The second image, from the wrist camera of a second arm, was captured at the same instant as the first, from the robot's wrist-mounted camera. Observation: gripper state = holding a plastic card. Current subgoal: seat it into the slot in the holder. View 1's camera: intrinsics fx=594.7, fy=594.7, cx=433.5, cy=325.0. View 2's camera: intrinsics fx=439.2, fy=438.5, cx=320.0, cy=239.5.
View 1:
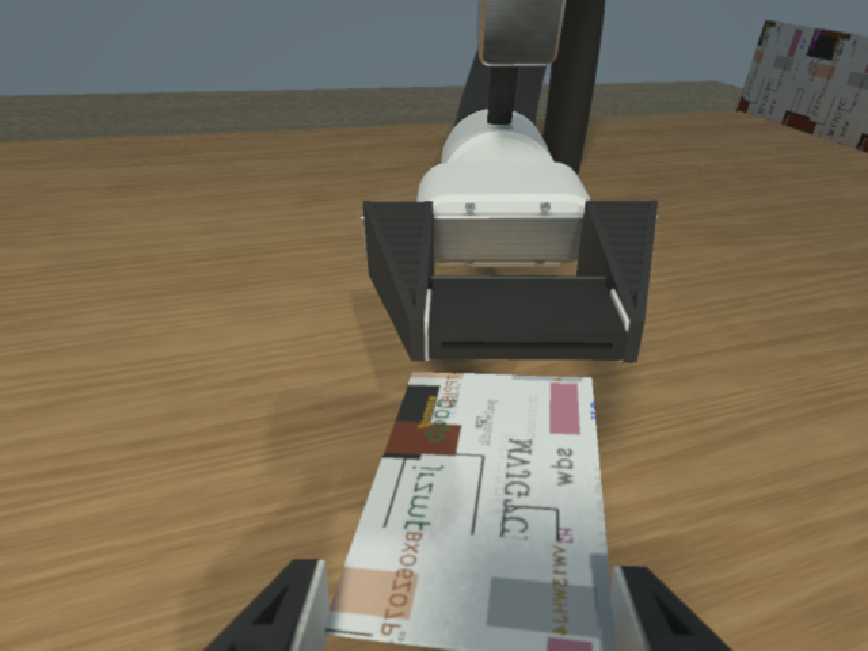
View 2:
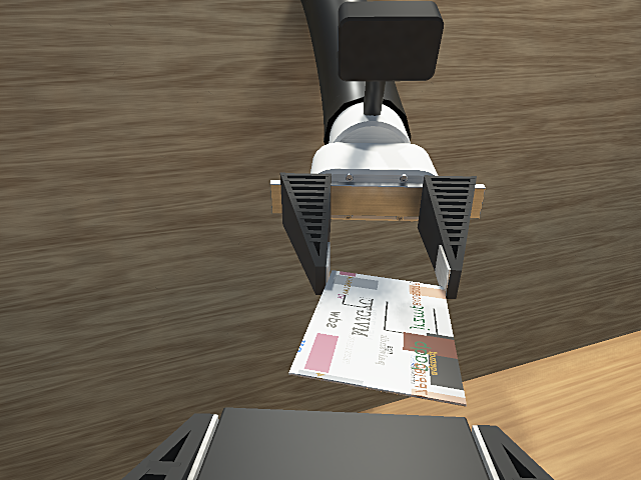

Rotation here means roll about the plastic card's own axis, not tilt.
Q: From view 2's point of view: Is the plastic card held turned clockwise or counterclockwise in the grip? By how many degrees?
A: 3.9° clockwise
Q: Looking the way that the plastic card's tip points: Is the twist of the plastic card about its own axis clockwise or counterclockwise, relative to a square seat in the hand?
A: Counterclockwise
